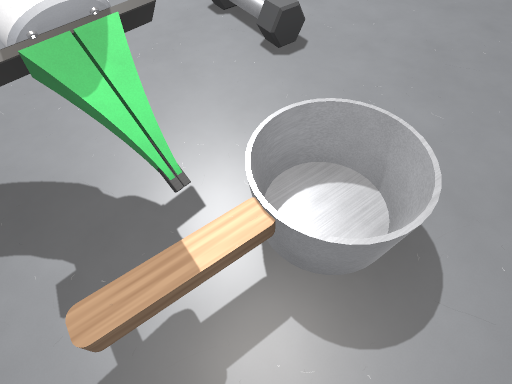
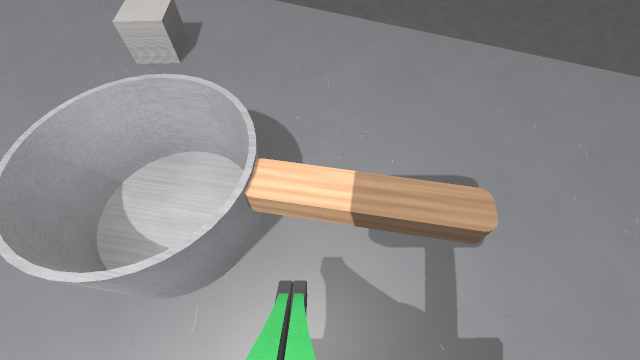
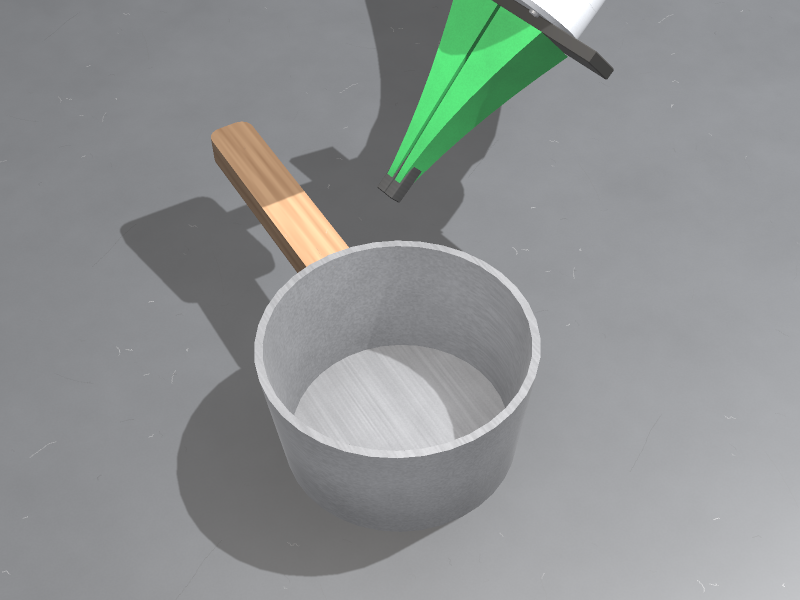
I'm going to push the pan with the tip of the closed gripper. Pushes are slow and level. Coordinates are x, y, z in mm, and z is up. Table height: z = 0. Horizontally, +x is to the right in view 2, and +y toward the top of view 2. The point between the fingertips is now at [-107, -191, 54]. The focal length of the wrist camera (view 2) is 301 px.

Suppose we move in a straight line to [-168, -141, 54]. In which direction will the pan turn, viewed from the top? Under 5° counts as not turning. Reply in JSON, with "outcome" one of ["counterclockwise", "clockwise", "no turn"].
{"outcome": "no turn"}
